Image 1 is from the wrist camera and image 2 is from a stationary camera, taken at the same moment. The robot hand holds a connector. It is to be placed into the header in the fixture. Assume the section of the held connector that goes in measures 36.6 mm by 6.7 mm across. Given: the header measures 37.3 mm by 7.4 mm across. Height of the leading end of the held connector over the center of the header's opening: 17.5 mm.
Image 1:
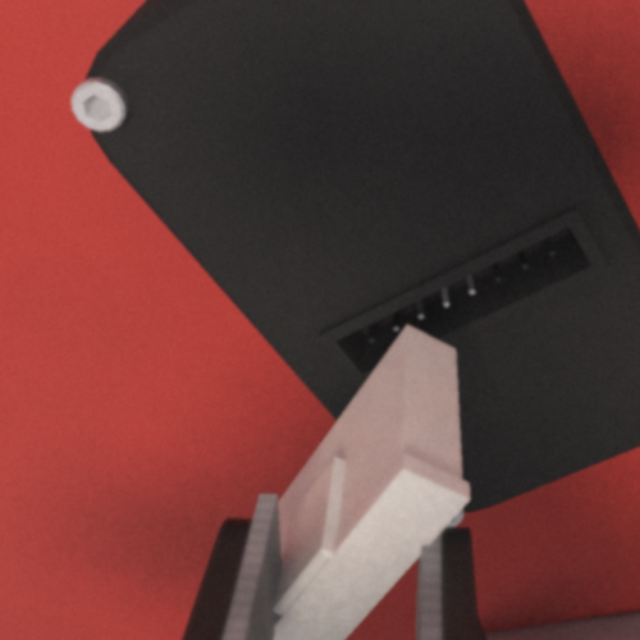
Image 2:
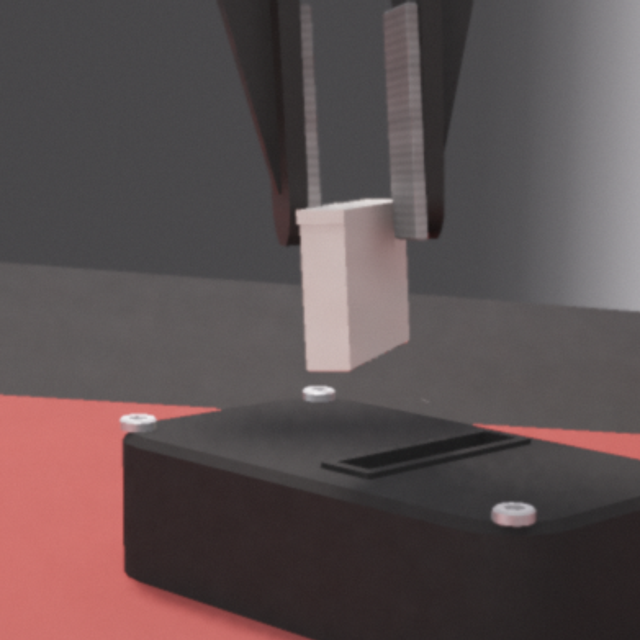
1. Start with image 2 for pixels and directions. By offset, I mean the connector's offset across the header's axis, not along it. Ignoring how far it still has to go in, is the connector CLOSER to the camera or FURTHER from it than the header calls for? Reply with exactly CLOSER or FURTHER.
CLOSER
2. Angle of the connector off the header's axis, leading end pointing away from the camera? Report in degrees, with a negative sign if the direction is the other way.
-2
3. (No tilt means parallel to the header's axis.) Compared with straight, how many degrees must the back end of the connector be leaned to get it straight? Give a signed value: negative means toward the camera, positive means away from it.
-2°
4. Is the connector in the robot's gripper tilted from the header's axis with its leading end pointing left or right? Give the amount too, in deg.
3° right
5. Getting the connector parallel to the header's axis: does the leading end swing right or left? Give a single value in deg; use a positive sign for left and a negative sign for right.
3
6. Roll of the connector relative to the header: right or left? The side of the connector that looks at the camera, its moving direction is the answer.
right
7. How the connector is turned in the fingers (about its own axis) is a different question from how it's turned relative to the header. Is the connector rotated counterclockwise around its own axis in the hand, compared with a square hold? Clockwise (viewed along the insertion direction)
no
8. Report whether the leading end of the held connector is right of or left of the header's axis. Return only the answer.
left
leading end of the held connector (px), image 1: [356, 435]
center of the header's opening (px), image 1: [460, 304]
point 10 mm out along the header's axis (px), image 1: [466, 349]
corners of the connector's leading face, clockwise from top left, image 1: [407, 323], [455, 347], [313, 530], [270, 512]
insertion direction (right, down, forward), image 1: [-0.03, -0.53, 0.85]
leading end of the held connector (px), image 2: [361, 355]
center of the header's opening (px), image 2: [430, 449]
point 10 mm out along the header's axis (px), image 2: [431, 391]
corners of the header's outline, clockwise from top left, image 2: [336, 461], [484, 431], [516, 437], [368, 469]
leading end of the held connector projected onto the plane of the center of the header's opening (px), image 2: [359, 462]
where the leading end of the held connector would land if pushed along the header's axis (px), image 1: [360, 347]
